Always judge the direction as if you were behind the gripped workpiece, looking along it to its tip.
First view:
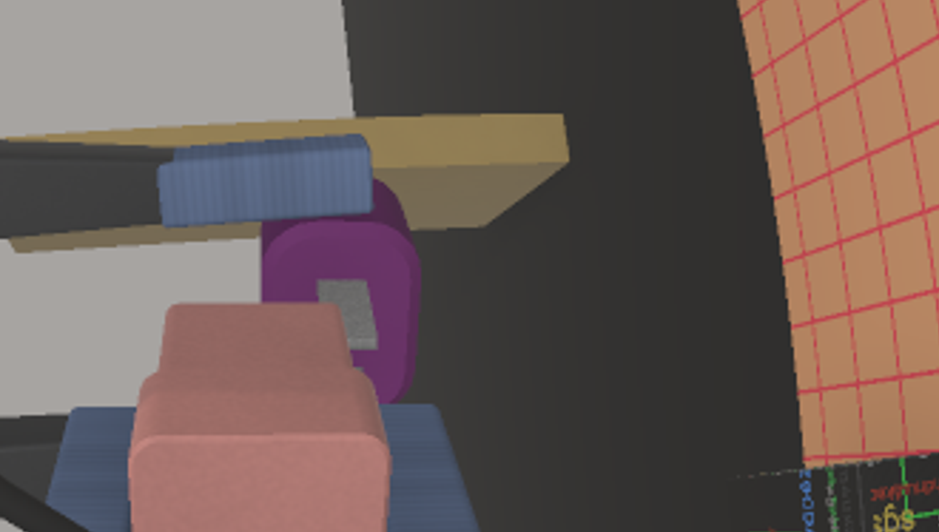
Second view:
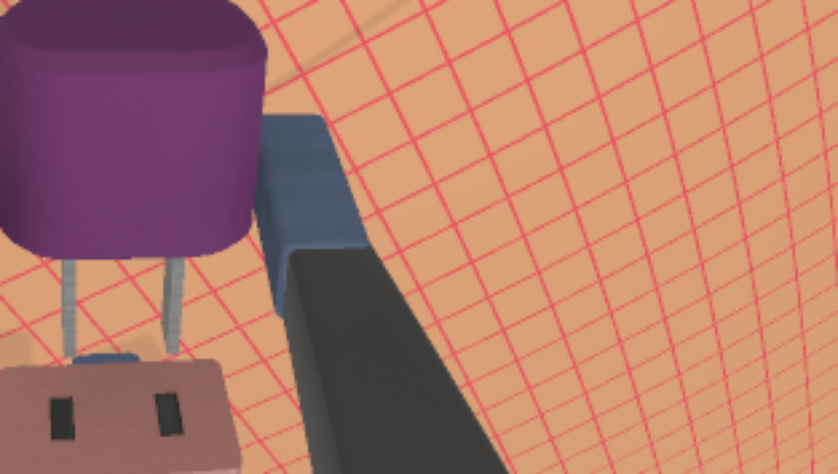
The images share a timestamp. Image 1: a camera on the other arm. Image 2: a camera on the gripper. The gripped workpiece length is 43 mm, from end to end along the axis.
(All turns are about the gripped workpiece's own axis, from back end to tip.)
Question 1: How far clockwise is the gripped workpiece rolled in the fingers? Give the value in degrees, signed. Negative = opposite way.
-4
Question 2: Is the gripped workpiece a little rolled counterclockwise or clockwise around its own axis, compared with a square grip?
counterclockwise
